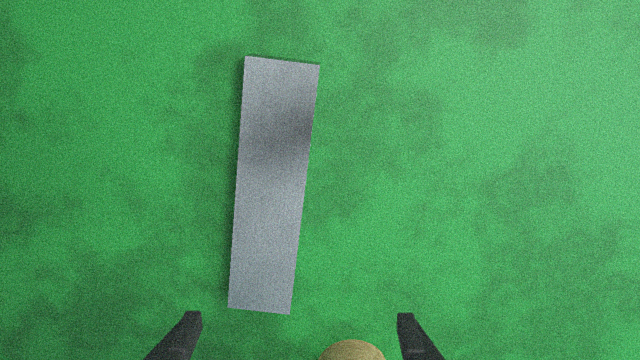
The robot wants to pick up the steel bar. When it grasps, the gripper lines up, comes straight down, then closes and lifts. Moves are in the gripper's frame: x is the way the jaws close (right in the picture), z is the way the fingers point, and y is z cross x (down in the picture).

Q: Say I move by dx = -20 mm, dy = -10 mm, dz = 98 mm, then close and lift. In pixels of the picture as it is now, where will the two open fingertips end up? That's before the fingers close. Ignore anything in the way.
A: [209, 191] and [334, 192]

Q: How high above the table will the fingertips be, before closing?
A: 7 mm

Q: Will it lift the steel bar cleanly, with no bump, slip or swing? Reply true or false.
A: true
